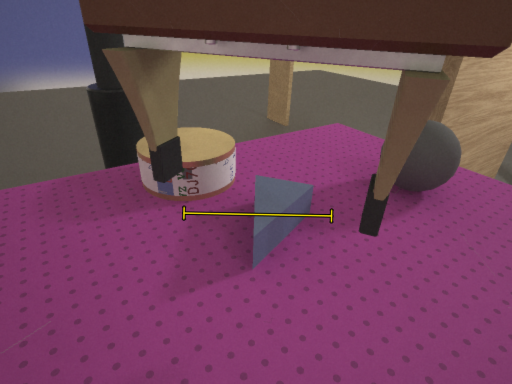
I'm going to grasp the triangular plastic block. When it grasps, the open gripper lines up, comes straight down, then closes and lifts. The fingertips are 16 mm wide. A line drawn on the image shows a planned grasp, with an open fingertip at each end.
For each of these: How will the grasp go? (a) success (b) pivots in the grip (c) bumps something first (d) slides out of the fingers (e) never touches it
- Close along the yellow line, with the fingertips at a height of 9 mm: a
